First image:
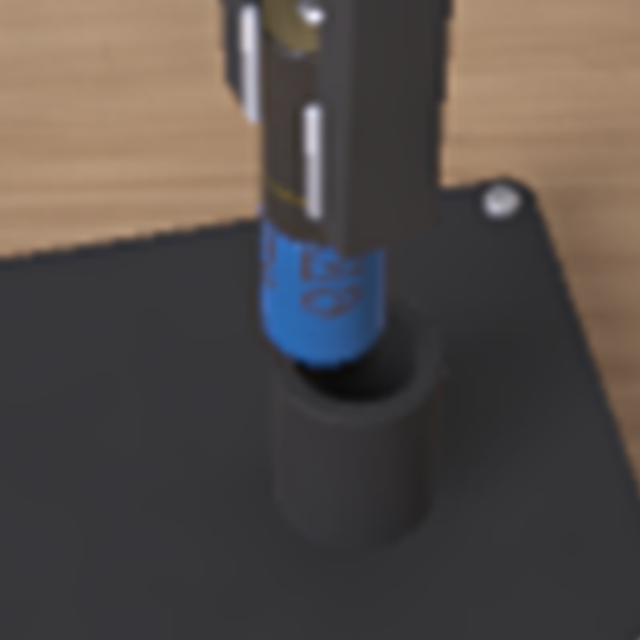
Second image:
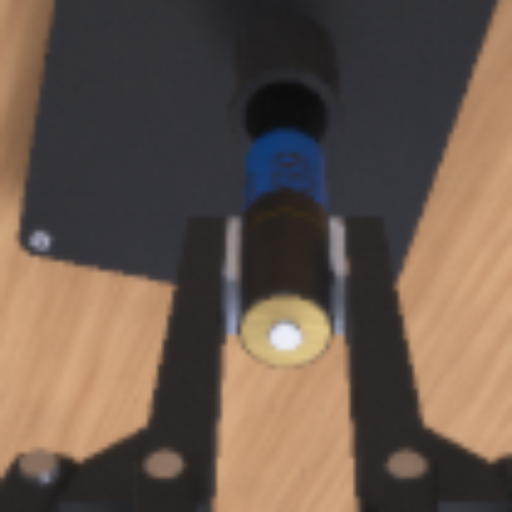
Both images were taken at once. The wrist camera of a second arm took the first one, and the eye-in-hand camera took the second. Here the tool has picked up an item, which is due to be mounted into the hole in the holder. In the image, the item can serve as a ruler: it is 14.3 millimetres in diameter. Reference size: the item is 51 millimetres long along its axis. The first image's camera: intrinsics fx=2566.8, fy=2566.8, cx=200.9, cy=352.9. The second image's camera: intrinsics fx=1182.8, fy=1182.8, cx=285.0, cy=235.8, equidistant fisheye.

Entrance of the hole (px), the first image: (357, 353)
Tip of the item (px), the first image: (324, 317)
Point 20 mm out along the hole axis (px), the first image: (358, 245)
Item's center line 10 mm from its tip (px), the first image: (323, 262)
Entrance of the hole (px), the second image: (285, 118)
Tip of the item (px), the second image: (285, 163)
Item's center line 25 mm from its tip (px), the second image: (285, 238)
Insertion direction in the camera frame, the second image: [0.00, -0.54, 0.84]
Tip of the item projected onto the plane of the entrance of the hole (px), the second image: (285, 139)
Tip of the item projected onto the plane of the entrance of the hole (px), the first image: (324, 365)

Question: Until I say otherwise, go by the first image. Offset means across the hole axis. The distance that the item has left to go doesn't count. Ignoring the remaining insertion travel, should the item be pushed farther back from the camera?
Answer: Yes.

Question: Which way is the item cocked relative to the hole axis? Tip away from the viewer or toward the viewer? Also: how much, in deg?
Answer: 0°

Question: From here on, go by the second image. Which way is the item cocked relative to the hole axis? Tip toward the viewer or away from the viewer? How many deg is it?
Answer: 0°

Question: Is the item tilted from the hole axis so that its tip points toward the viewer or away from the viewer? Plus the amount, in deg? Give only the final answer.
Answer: 0°
